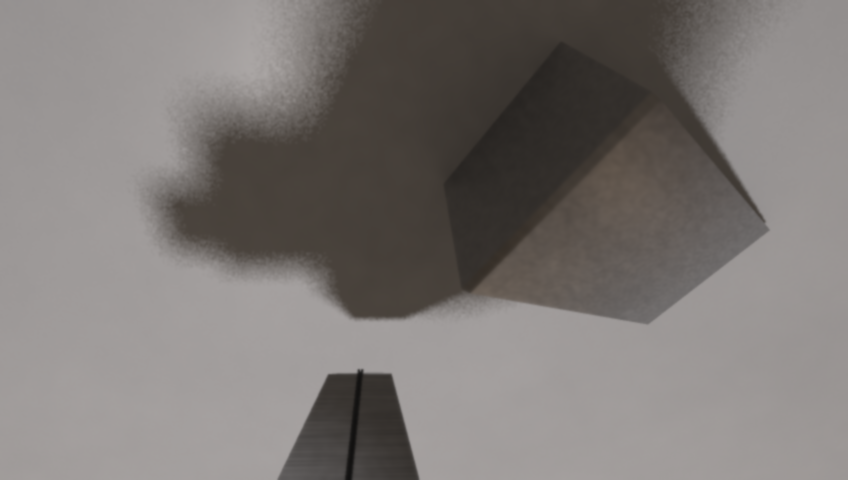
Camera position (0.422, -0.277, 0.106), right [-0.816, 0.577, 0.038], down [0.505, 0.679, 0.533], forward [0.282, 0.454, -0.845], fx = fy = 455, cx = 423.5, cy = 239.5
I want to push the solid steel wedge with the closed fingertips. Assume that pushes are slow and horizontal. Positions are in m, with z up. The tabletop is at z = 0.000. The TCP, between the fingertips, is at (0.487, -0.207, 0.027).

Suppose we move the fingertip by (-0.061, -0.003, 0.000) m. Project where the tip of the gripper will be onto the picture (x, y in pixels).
(570, 266)

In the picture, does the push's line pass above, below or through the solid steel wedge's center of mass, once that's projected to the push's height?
Through it

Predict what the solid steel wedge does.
It slides along with almost no turn.
